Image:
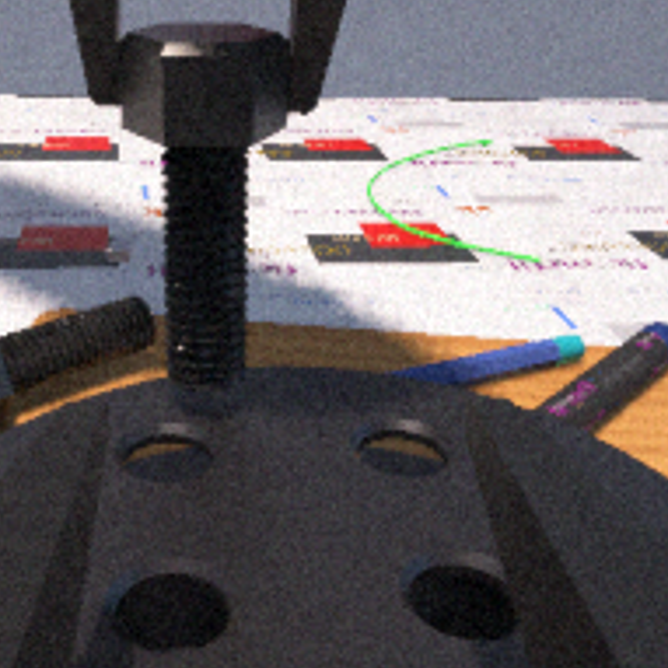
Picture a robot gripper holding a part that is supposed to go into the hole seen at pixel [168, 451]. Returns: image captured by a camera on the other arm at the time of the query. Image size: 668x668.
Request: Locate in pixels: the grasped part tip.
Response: (206, 374)
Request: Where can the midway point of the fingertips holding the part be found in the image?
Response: (203, 107)
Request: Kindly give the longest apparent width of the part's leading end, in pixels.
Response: 73
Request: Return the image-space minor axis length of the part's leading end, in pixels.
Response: 35
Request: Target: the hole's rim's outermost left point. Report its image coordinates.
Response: (122, 451)
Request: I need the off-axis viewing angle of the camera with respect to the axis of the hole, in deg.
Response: 57
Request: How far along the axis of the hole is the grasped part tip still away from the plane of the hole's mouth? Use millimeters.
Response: 7.7 mm
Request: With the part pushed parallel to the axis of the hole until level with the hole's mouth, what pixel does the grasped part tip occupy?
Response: (206, 401)
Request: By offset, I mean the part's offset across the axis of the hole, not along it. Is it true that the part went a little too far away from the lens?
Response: Yes
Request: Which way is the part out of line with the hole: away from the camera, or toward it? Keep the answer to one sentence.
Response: It is out of line away from the camera.
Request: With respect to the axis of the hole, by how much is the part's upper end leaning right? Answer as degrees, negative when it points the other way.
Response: -1
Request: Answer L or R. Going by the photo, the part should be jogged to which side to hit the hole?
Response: L
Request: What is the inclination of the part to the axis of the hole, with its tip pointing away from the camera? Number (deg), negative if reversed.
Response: 0
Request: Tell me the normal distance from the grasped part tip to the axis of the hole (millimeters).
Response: 24.2
